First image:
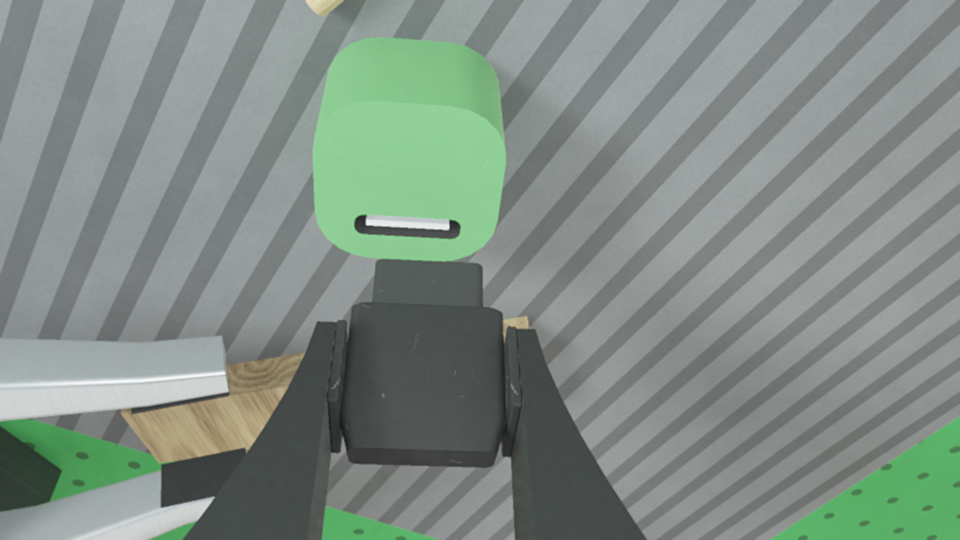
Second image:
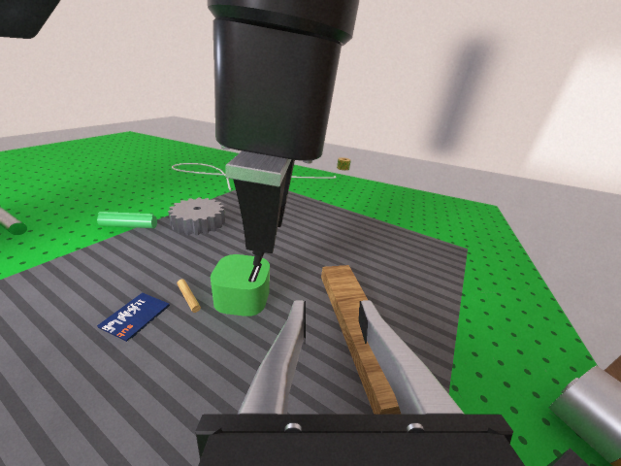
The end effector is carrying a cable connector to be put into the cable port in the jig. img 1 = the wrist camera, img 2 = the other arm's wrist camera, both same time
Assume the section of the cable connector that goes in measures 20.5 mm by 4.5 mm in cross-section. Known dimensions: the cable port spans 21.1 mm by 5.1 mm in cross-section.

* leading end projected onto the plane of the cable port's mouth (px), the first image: (429, 234)
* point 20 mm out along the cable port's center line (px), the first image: (404, 296)

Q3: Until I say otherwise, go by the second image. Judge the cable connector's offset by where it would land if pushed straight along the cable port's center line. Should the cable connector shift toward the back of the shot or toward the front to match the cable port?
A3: Toward the front

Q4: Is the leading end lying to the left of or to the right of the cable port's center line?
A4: right
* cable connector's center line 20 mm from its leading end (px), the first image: (425, 356)

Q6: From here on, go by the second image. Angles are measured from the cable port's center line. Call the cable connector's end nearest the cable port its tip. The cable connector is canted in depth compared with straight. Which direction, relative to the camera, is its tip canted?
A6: Away from the camera

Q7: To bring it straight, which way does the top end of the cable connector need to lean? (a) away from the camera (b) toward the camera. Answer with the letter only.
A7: a

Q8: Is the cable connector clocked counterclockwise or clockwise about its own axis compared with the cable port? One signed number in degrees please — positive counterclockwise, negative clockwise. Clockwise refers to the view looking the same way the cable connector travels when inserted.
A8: 1
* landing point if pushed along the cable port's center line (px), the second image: (259, 268)
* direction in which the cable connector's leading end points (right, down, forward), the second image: [-0.27, 0.82, 0.51]

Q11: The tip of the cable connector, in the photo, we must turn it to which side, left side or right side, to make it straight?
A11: right

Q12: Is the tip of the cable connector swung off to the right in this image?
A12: No.
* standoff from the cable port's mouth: 0.98 cm
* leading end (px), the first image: (429, 267)
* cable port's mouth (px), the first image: (407, 227)
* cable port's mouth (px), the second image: (255, 272)
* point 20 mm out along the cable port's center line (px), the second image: (255, 248)
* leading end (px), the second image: (259, 257)
